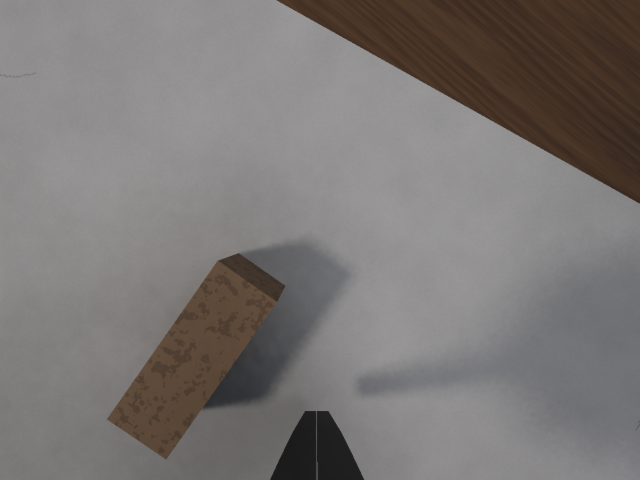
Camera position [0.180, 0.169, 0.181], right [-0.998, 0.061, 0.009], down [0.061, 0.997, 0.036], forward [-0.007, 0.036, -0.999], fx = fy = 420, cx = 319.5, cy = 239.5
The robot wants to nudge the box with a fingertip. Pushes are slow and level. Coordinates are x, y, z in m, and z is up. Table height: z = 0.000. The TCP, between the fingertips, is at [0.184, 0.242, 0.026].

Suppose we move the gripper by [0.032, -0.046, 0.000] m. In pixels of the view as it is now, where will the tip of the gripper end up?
[222, 305]

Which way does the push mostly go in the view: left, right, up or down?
up

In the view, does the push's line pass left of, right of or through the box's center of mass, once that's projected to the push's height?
Right of it

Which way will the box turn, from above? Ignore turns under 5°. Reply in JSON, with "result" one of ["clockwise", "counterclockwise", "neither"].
{"result": "counterclockwise"}
